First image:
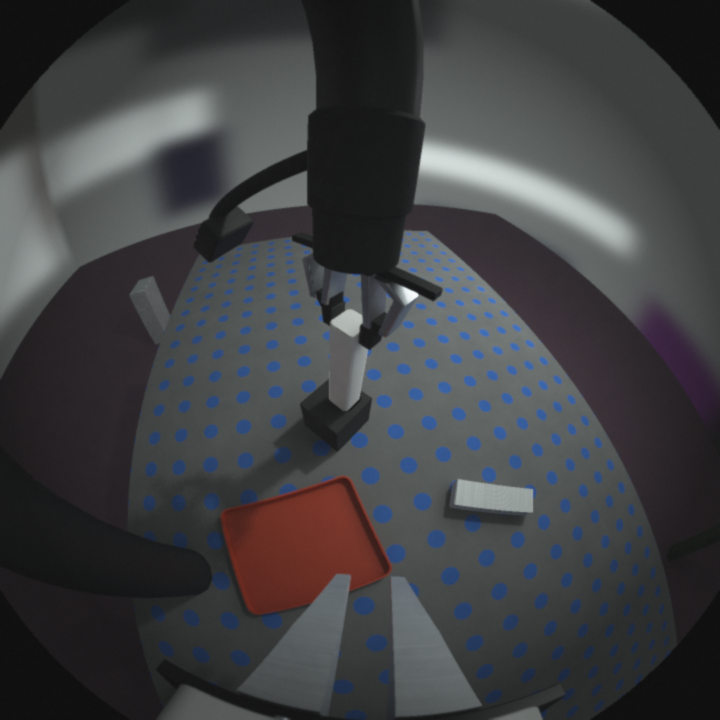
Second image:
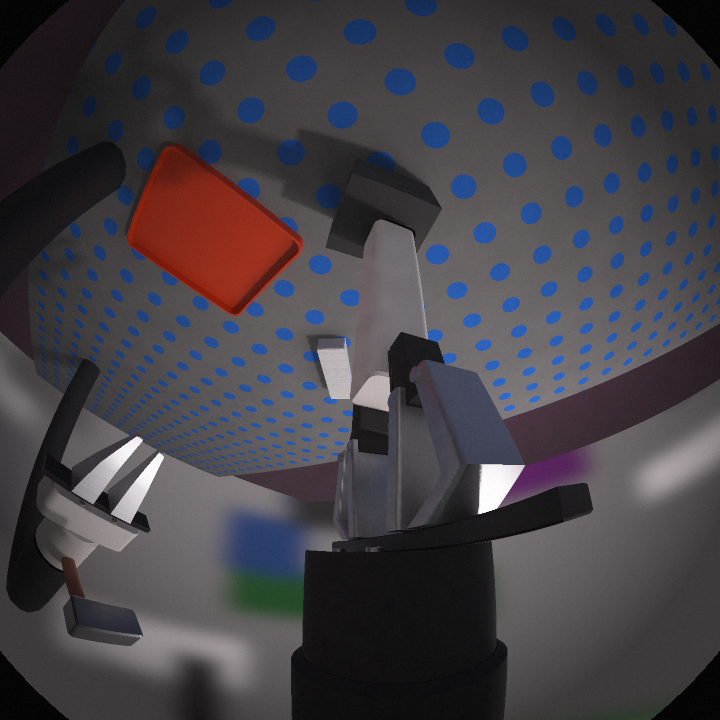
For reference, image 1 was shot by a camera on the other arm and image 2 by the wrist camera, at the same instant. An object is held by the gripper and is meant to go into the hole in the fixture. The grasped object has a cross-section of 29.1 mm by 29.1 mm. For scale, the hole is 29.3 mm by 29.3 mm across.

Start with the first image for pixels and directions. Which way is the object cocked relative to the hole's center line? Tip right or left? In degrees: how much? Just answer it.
left, 2 degrees
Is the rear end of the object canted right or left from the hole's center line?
right
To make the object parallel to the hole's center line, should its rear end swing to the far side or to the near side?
far side
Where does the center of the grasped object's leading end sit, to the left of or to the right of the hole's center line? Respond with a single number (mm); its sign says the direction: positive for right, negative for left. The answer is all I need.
-3
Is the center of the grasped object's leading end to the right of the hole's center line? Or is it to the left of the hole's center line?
left
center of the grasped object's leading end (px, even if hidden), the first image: (344, 398)
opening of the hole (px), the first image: (346, 398)
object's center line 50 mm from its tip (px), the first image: (346, 374)
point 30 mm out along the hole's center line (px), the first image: (346, 384)
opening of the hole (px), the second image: (391, 240)
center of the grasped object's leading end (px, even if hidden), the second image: (388, 240)
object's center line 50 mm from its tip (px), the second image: (389, 283)
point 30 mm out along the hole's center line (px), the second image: (394, 261)
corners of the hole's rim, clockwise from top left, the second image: (380, 216), (418, 231), (401, 262), (365, 249)
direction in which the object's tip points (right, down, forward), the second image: [0.06, -0.81, 0.59]
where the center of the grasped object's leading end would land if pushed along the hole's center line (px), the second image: (388, 237)
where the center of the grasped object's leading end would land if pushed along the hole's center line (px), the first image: (344, 400)
